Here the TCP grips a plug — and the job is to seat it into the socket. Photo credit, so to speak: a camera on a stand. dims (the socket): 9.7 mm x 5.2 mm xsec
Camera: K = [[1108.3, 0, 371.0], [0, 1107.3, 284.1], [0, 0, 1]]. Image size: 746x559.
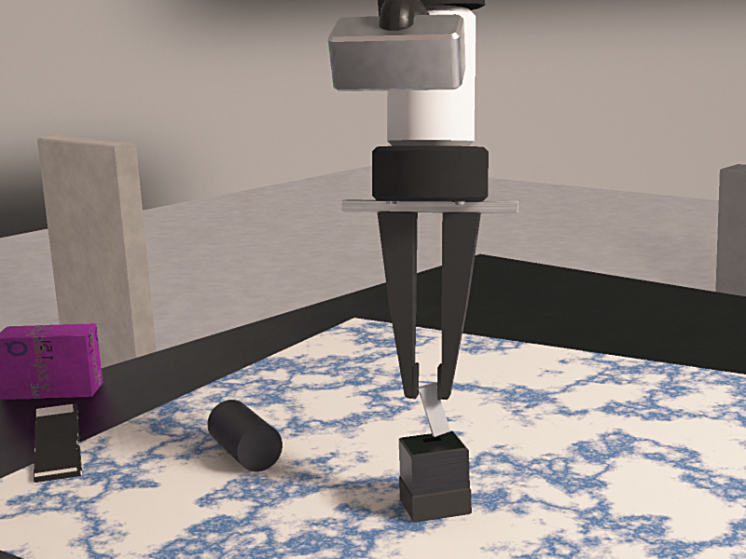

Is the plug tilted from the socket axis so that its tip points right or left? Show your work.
Tip at (441, 433)
20 mm back along its center line: (430, 397)
If it were straight, that would be at (440, 397)
The difference has a component of 10.0 px left
At about 1.93 px/mm, that's 10.0 / 1.93 = 5.2 mm
Its tail end leans asin(5.2 / 20) = 15° that way, so its tip points right
So: Right
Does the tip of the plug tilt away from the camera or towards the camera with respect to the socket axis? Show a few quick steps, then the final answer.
Tip at (441, 433)
20 mm back along its center line: (430, 397)
If it were straight, that would be at (440, 397)
The difference has a component of 2.5 px away from the camera
At about 0.68 px/mm, that's 2.5 / 0.68 = 3.7 mm
Its tail end leans asin(3.7 / 20) = 11° that way, so its tip points towards the camera
So: Towards
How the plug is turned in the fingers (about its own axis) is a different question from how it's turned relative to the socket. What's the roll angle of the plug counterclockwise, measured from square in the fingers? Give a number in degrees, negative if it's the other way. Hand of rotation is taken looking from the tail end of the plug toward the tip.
+21
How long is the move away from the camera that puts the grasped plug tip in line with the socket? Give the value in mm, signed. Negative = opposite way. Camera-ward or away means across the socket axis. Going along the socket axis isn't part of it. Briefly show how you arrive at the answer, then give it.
Tip at (441, 433), socket at (431, 439)
Gap along the axis ≈ 3.6 mm
Pushed straight in, it lands at (441, 440)
Its miss has a component of 0.8 px towards the camera
Scale that way ≈ 0.74 px/mm
Offset = 0.8 / 0.74 = 1.1 mm
So: +1.1
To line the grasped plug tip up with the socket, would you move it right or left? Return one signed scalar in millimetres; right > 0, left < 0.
-5.0
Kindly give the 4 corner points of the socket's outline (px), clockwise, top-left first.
(421, 438), (439, 436), (442, 440), (424, 442)
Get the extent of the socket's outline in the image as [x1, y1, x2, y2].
[421, 436, 442, 442]
